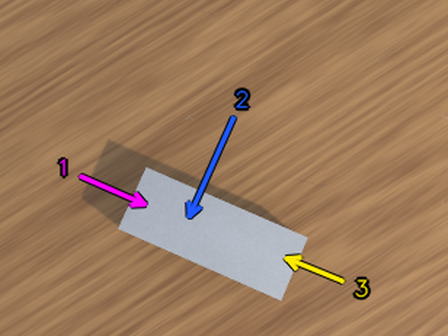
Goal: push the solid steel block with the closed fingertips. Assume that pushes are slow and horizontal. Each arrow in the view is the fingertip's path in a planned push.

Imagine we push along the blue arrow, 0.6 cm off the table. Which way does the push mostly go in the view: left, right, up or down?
down

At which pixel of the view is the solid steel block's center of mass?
(213, 234)

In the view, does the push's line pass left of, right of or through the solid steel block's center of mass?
Left of it

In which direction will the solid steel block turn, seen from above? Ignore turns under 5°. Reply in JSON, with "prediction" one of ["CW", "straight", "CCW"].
{"prediction": "CCW"}
